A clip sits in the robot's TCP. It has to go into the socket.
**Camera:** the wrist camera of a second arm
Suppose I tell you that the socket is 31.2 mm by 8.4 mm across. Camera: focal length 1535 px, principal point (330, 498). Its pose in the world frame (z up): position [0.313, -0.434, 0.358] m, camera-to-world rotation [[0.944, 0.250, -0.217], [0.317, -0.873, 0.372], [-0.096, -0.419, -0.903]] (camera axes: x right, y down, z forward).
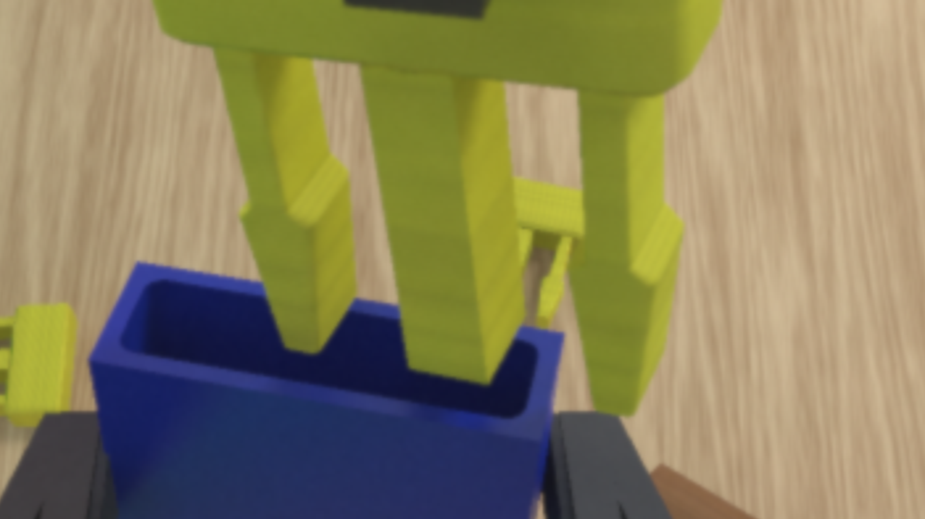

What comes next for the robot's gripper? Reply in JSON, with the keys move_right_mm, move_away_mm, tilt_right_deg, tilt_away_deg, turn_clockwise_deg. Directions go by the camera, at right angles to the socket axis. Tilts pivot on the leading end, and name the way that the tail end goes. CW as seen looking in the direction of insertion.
{"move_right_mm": -10.4, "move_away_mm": 2.0, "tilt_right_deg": 9, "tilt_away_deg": -2, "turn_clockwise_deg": -11}
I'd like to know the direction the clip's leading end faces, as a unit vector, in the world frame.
[0.16, -0.27, -0.95]
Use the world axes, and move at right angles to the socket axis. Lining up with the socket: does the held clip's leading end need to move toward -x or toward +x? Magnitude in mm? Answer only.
10.5 mm -x
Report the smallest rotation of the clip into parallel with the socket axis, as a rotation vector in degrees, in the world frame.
[0, 9, -3]
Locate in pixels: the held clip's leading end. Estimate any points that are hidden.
(468, 346)
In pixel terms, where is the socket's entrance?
(328, 346)
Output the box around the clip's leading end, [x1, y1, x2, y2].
[281, 283, 667, 418]
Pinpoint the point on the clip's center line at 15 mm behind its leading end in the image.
(447, 177)
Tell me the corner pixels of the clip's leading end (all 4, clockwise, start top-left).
(324, 283), (667, 346), (633, 418), (281, 346)
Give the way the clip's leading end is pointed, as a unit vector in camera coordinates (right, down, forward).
[0.16, 0.67, 0.72]
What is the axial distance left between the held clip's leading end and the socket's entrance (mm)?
2.4
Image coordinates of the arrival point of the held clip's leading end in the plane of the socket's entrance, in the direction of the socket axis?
(466, 369)
